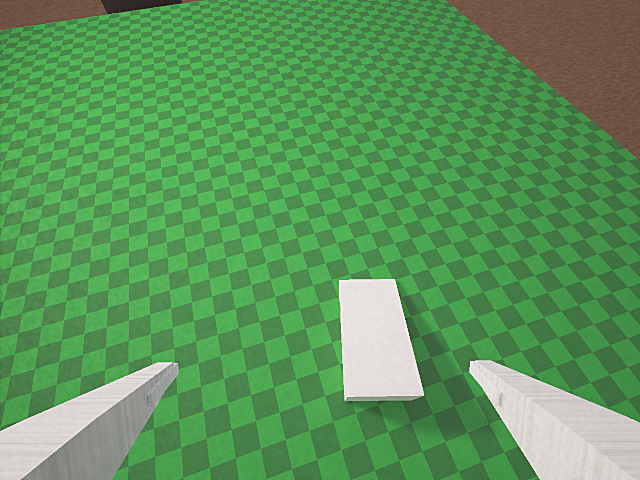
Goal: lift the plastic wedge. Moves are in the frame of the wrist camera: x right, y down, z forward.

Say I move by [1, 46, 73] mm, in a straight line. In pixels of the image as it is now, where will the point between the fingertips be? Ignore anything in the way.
[323, 394]

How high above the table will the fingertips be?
36 mm

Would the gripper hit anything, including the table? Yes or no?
No

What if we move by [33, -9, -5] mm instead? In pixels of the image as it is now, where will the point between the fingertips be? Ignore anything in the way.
[423, 346]

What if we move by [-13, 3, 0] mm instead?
[286, 376]

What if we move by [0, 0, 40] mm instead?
[322, 333]

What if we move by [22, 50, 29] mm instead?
[373, 455]

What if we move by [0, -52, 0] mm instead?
[322, 218]

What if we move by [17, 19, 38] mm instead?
[357, 374]

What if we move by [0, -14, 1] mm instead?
[323, 326]

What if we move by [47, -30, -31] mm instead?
[514, 296]
